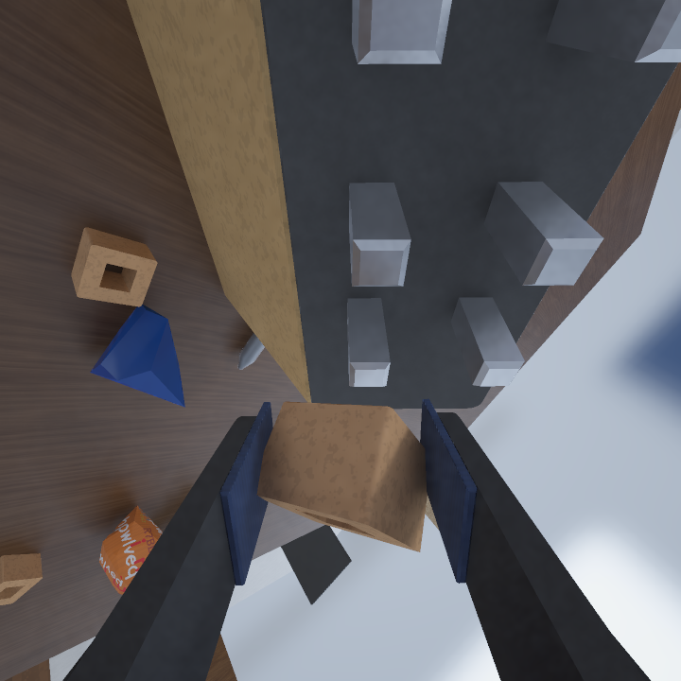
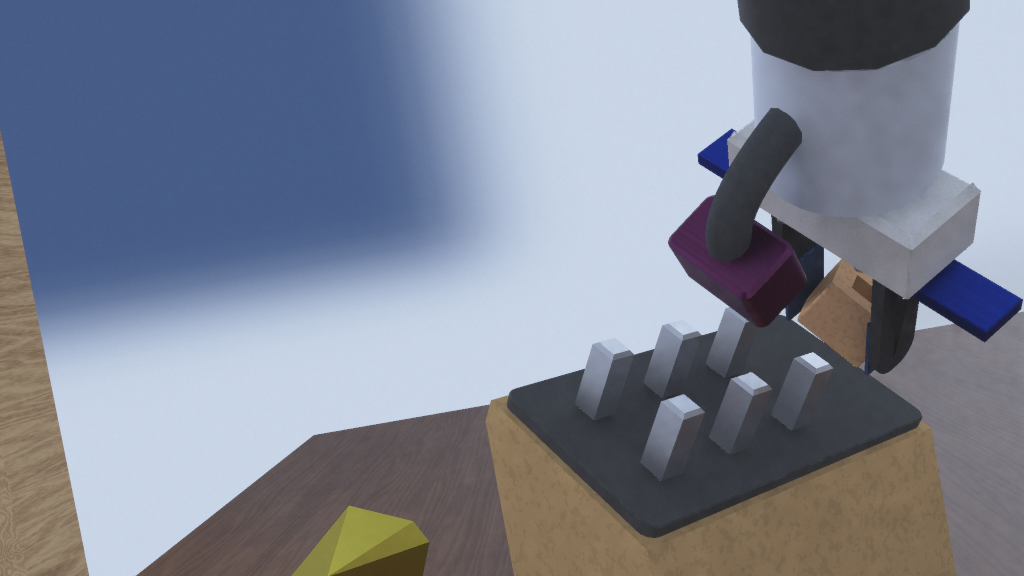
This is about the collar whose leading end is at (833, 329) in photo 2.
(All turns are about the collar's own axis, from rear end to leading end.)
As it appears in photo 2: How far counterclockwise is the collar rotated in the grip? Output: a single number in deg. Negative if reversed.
27.6
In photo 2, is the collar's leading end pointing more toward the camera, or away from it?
away
